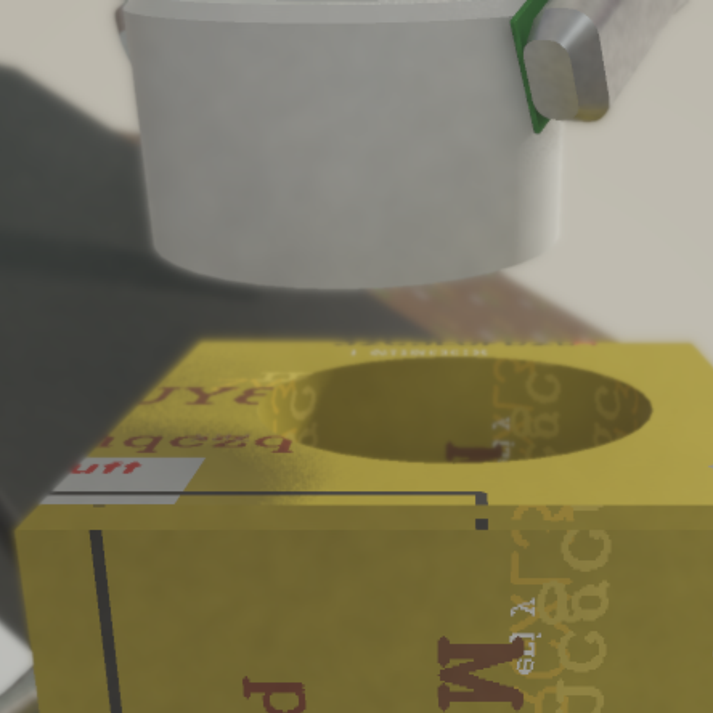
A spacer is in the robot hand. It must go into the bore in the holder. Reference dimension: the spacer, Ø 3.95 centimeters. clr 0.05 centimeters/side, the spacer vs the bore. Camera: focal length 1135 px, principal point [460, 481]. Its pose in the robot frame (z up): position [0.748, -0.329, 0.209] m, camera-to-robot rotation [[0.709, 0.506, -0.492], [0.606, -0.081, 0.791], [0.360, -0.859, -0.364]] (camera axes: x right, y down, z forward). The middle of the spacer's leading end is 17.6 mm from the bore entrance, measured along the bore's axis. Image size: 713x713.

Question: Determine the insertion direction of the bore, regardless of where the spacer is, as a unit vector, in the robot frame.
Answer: [0.31, 0.19, -0.93]

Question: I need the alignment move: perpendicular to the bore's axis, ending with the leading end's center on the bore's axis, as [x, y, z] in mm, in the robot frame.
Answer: [6.3, 6.1, 3.3]

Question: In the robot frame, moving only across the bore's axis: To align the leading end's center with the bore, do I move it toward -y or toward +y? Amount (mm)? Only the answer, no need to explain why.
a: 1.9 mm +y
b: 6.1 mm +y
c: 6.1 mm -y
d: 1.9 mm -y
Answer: b

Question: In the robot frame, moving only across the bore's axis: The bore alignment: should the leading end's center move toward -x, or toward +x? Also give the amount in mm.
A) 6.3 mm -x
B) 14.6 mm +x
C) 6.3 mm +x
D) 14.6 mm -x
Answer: C

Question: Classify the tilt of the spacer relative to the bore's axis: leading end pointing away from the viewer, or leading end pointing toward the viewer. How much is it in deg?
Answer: Away, 7 degrees

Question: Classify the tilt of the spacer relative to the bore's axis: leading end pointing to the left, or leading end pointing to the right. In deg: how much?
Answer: 0 degrees
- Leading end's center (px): [358, 229]
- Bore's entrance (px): [454, 401]
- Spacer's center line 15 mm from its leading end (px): [352, 68]
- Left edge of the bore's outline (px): [258, 403]
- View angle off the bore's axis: 75 degrees
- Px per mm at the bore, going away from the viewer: 2.6
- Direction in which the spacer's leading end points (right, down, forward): [0.00, 0.89, 0.45]
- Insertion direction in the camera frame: [0.00, 0.94, 0.33]
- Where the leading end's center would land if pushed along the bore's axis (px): [364, 402]
